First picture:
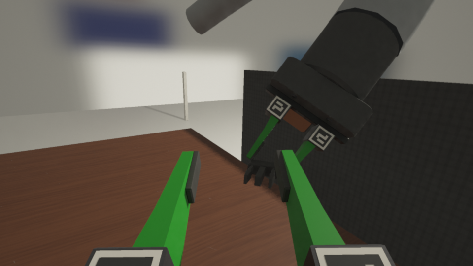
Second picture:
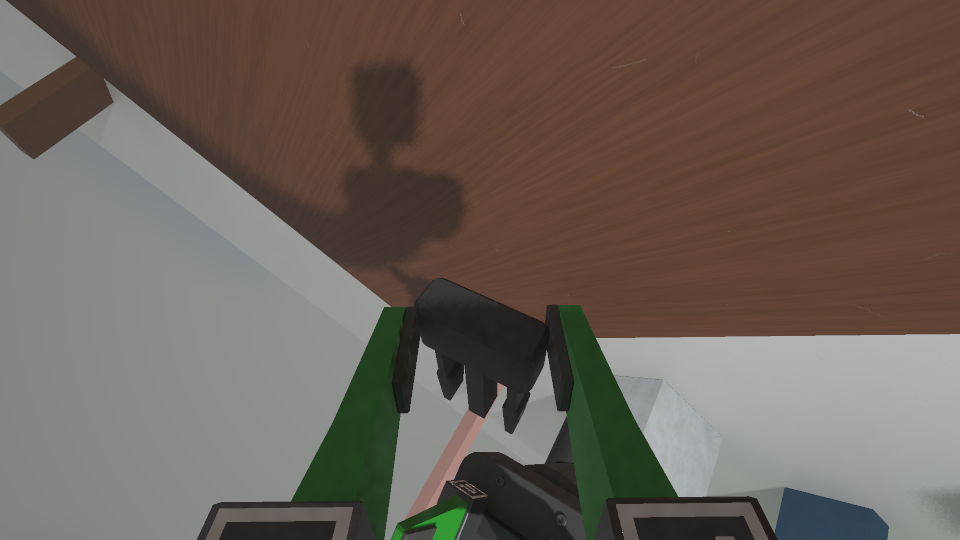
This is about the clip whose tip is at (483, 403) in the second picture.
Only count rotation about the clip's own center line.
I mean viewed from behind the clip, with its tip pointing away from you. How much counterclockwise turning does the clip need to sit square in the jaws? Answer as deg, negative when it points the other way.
30

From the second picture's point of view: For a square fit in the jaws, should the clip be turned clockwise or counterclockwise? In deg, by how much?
Counterclockwise, 30 deg

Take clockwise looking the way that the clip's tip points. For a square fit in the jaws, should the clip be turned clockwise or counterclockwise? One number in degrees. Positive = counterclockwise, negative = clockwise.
30

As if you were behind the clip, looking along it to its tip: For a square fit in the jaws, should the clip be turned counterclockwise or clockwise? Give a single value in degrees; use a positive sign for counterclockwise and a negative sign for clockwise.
30
